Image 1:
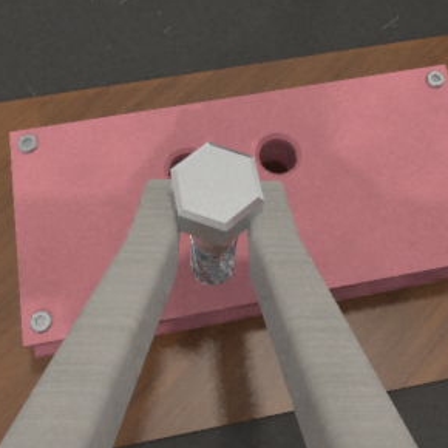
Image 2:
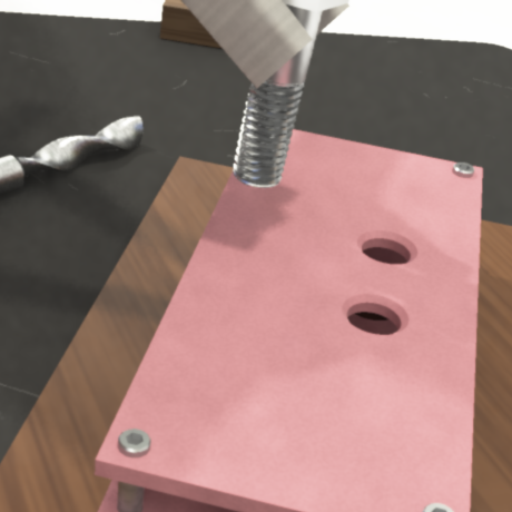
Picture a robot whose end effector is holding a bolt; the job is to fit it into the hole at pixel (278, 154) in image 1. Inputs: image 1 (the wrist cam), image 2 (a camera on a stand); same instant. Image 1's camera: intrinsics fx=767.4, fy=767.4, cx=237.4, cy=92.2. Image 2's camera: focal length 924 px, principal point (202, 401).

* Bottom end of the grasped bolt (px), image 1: (212, 265)
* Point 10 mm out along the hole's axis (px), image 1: (281, 141)
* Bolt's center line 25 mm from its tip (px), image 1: (214, 232)
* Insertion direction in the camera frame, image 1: [-0.04, 0.46, 0.89]
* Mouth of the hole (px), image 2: (375, 313)
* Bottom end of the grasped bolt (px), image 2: (256, 176)
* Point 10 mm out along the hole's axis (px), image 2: (385, 276)
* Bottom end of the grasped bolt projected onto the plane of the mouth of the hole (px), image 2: (249, 220)
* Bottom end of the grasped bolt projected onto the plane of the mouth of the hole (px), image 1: (212, 276)
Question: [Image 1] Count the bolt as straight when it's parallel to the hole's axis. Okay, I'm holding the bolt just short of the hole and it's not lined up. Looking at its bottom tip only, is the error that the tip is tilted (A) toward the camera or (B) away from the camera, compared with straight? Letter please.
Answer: A
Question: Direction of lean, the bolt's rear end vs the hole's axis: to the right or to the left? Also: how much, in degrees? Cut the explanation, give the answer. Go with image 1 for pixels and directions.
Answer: 0°
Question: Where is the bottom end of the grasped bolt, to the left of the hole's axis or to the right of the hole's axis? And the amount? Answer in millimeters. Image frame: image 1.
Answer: 14.4 mm left
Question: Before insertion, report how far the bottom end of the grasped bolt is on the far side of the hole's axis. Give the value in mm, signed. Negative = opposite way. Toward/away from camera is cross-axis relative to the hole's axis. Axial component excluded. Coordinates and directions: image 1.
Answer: -41.3
